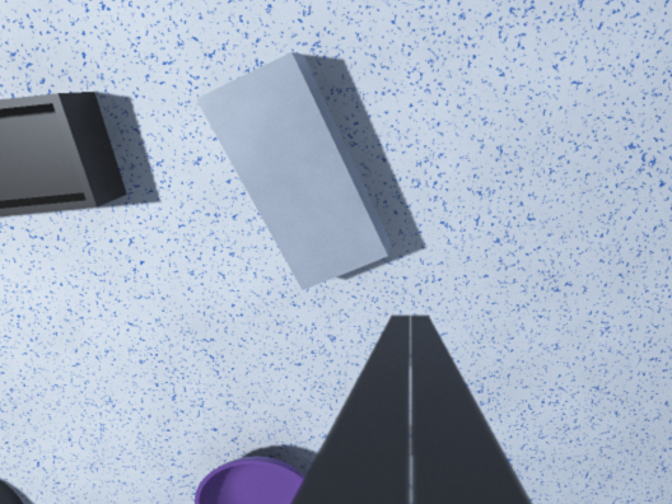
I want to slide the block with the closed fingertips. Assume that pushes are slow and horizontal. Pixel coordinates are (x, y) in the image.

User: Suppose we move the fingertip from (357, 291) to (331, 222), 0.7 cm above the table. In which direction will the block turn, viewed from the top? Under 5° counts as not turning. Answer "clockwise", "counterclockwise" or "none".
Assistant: none
